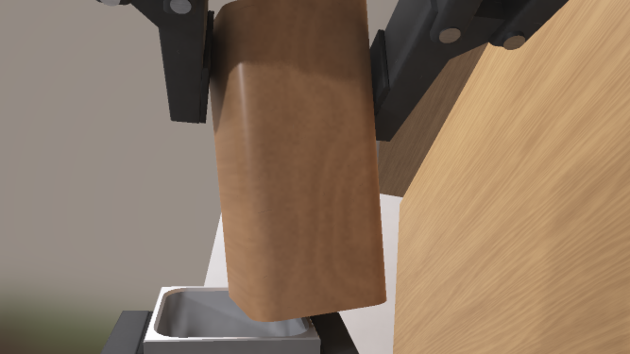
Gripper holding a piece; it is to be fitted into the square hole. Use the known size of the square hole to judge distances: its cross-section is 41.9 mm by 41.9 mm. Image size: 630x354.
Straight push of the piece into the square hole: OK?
No. Swing the piece's back end 6° right and 4° to the near side, pivoting on its tip. Twist it 11° clockwise, as seen from its back end. Move the piece 22.3 mm left and 2.7 mm to the near side. Then slide it straight in.
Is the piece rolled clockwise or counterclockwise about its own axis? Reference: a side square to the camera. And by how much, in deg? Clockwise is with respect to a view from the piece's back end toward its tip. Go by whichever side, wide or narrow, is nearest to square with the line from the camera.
Counterclockwise, 19°
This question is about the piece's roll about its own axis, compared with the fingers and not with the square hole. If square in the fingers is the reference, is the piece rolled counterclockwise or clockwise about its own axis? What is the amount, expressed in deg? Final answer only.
Counterclockwise, 10°
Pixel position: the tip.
(302, 296)
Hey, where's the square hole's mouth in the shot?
(230, 308)
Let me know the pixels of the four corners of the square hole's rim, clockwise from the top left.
(167, 288), (288, 287), (309, 334), (153, 336)
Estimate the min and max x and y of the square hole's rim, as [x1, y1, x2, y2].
[153, 287, 309, 336]
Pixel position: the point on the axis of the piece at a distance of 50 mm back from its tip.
(289, 135)
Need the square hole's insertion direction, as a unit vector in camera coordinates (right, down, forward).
[-0.01, 0.99, 0.17]
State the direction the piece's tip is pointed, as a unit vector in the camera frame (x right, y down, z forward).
[0.09, 0.99, 0.09]
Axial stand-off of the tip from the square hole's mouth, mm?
3.4 mm
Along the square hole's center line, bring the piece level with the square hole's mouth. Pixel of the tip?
(302, 307)
